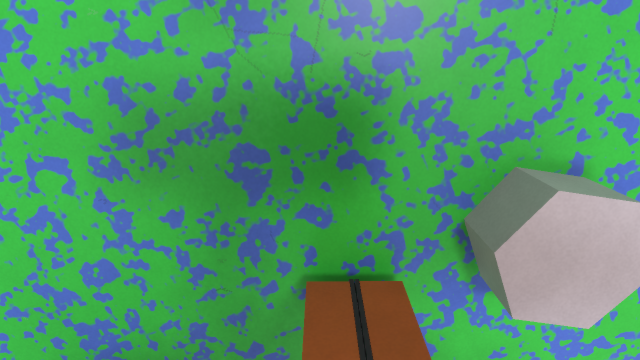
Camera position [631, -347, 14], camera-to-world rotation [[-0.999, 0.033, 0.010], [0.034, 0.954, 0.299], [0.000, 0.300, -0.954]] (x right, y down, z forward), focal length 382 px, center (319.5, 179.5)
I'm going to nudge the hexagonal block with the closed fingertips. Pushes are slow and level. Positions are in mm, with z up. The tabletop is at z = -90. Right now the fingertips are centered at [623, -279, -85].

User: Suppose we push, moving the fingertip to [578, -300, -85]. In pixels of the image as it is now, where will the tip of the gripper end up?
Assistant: [513, 228]

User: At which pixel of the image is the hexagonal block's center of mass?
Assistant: [550, 244]

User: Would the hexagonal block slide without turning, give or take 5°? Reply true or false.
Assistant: false
